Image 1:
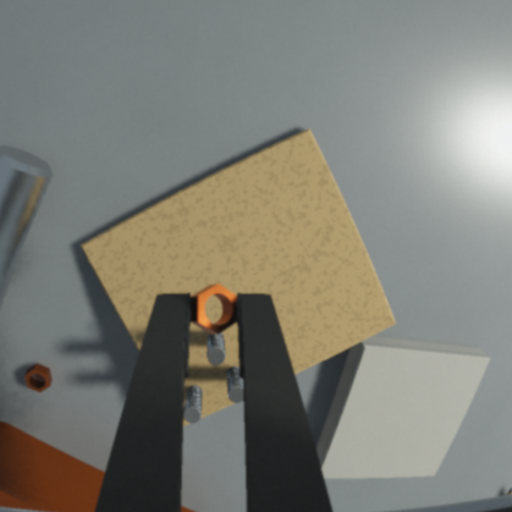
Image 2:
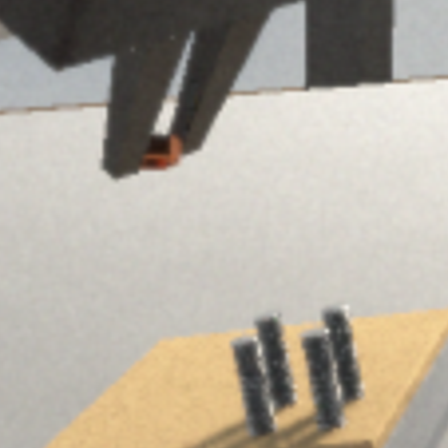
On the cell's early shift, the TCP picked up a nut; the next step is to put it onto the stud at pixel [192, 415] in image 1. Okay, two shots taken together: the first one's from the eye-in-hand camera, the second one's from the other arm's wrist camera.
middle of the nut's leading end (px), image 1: (209, 309)
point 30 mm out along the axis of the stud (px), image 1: (187, 464)
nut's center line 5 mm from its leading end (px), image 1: (218, 309)
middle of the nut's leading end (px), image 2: (155, 163)
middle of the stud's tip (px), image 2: (313, 331)
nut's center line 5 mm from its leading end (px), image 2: (155, 141)
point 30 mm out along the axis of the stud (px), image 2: (284, 183)
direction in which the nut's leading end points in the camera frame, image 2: [0.03, 0.95, -0.30]
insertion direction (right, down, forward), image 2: [0.20, 0.97, 0.16]
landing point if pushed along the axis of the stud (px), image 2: (187, 313)
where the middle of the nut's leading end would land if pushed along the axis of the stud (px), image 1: (210, 284)

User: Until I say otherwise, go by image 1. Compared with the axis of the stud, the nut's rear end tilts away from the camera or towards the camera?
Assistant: towards

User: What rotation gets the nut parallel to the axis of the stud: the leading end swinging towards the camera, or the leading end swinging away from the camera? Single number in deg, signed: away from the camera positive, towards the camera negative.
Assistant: -16

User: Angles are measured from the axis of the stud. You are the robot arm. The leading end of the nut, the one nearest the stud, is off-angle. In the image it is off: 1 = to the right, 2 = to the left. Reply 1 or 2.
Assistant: 2

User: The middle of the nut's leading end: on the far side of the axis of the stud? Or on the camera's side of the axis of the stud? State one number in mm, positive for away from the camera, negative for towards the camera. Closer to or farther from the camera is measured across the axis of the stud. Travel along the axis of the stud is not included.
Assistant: -43

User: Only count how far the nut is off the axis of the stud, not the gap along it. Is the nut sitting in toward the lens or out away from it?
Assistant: in

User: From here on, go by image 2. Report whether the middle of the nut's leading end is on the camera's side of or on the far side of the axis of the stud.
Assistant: far side

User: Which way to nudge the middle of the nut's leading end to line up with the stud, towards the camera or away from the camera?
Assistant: towards
